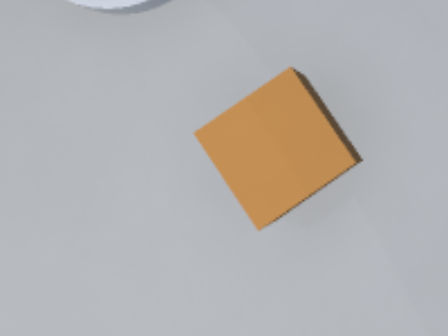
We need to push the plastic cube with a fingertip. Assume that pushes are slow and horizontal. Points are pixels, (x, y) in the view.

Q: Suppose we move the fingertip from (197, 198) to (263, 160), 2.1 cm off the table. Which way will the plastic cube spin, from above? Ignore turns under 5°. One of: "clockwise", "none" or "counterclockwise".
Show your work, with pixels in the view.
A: In the view, it goes mostly right.
The center of mass is at (283, 147).
The push's line passes through the center of mass.
Pushing right, through the center of mass, slides it with almost no turn.
Answer: none
